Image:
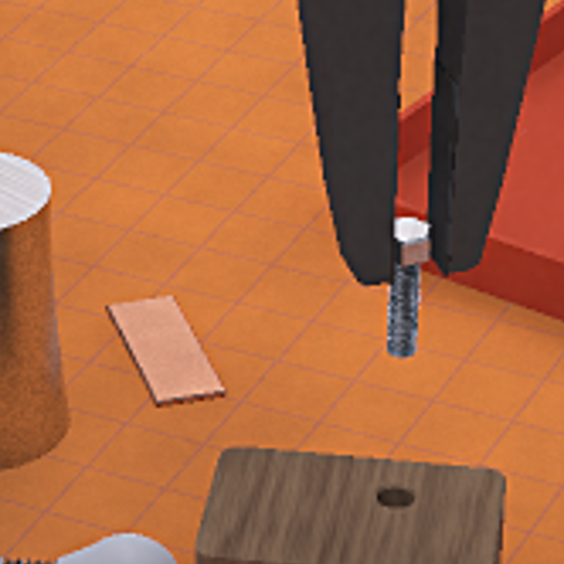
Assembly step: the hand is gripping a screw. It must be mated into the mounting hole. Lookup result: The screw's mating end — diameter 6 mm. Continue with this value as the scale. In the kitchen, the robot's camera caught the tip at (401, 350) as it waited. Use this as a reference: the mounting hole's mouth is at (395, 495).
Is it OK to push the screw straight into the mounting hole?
Yes. It's lined up and straight, so push it straight in.
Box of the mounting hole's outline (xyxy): [376, 485, 413, 506]
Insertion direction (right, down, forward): [0.03, 0.82, 0.57]
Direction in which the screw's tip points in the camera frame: [0.03, 0.82, 0.57]
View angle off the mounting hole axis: 55.5 degrees
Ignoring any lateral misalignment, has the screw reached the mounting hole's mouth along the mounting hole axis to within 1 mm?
No
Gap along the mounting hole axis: 34.2 mm
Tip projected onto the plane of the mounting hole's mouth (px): (395, 495)
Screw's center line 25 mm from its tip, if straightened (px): (406, 239)
